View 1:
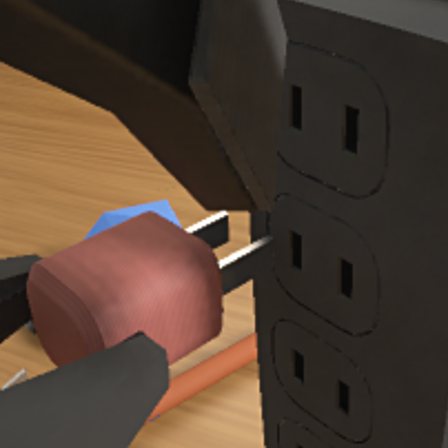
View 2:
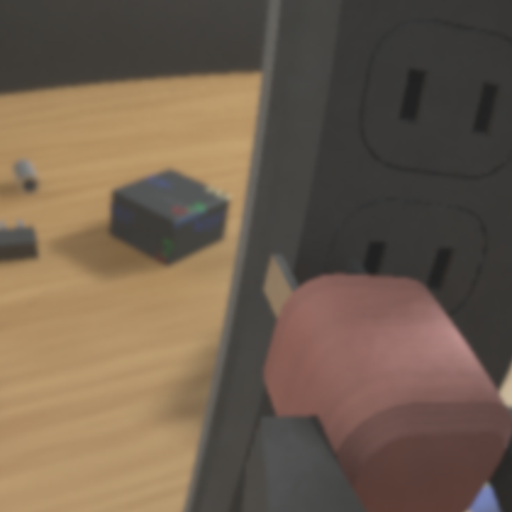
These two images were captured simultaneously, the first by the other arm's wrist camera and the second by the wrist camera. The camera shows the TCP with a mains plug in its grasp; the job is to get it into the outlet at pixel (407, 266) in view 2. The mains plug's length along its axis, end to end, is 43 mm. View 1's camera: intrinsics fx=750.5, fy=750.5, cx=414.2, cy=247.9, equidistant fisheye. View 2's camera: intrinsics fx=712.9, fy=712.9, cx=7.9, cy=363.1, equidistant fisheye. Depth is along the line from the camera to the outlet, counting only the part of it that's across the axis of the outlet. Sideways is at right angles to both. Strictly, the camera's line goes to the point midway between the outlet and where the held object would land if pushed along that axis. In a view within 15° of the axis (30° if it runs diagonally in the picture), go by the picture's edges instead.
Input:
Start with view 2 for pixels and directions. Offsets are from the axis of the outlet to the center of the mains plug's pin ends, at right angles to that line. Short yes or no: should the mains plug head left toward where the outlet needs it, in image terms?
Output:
No
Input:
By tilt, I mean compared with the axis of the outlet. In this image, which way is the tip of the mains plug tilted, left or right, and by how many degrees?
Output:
Left, 2.7 degrees
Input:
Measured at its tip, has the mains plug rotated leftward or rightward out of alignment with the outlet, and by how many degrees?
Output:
Leftward, 2.7°
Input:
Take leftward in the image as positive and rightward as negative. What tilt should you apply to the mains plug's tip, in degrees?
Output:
-2.7°
